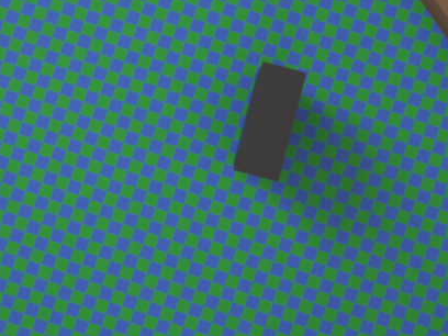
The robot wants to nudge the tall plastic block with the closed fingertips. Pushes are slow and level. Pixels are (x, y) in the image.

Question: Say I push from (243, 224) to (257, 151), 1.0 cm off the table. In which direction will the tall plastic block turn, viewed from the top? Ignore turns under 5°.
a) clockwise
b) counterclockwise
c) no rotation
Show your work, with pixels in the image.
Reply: In the image, it goes mostly up.
The center of mass is at (266, 123).
The push's line passes through the center of mass.
Pushing up, through the center of mass, slides it with almost no turn.
Answer: c
